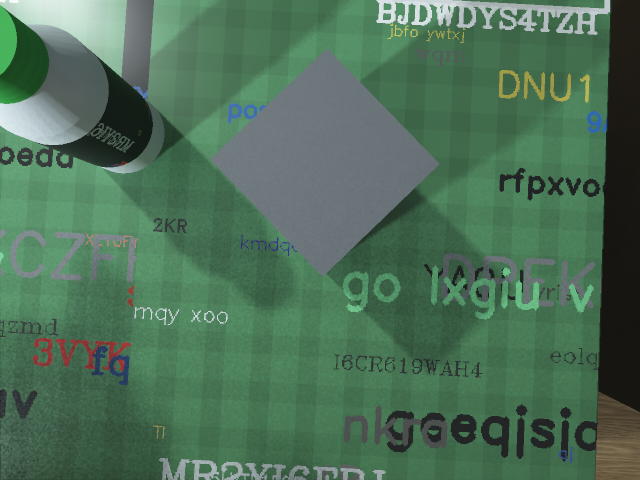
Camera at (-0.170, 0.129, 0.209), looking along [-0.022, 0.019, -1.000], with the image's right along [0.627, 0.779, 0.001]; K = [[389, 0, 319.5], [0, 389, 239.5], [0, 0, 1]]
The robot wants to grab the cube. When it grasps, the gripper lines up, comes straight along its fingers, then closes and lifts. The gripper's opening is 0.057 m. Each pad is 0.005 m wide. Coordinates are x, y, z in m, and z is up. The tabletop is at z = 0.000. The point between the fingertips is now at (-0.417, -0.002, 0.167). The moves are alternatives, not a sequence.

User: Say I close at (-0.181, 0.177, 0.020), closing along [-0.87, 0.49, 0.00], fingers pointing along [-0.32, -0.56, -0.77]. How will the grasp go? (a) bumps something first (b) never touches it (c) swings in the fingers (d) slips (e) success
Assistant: d

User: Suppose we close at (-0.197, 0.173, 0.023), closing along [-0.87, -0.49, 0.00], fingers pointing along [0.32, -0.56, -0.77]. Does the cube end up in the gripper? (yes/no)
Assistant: no
